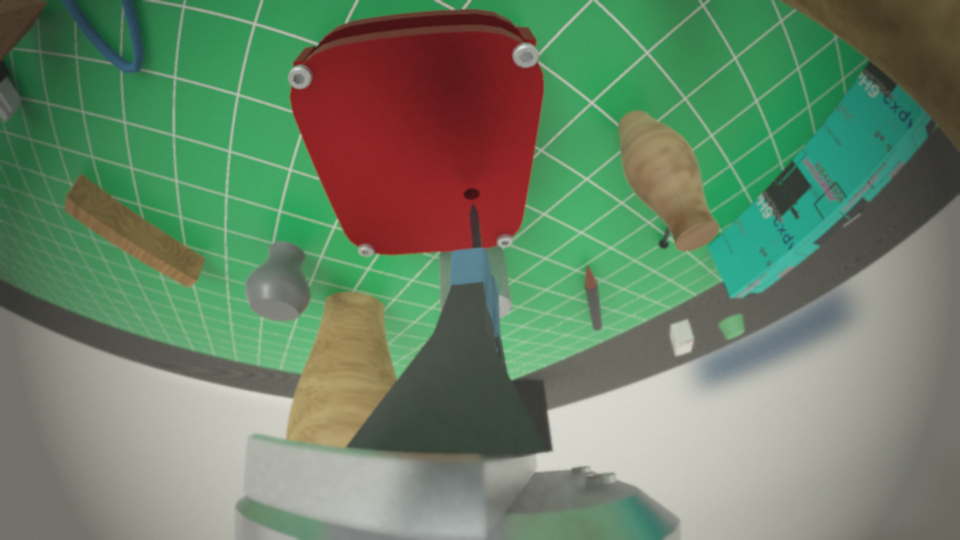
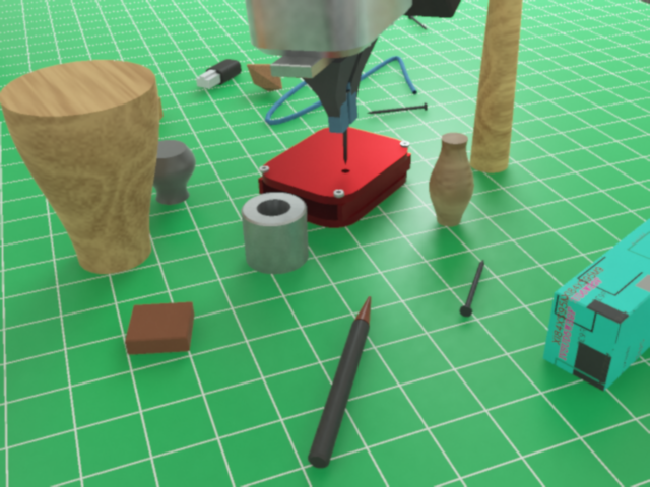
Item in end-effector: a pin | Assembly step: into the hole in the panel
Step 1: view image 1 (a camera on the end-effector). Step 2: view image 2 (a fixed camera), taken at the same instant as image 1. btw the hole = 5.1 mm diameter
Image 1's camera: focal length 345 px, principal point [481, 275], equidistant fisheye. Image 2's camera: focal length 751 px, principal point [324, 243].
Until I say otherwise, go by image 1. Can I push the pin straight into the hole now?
Yes. It's lined up and straight, so guide it straight in.
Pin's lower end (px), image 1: [472, 203]
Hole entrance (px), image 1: [471, 194]
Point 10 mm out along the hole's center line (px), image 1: [474, 219]
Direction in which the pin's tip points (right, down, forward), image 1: [-0.09, -0.86, 0.51]
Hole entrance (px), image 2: [345, 171]
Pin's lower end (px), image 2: [345, 165]
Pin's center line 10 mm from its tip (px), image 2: [345, 148]
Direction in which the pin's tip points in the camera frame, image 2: [0.03, 0.84, 0.55]
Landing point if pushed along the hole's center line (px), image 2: [345, 171]
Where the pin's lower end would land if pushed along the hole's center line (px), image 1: [471, 194]
